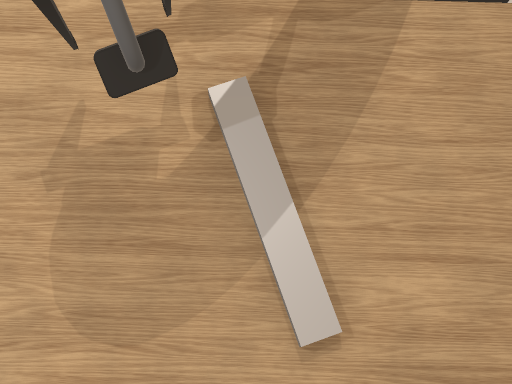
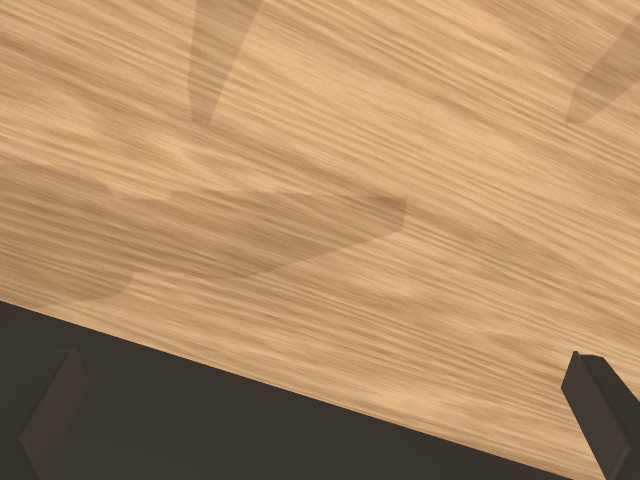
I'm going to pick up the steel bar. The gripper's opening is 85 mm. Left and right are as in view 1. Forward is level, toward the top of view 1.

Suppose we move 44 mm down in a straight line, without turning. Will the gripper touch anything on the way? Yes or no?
No
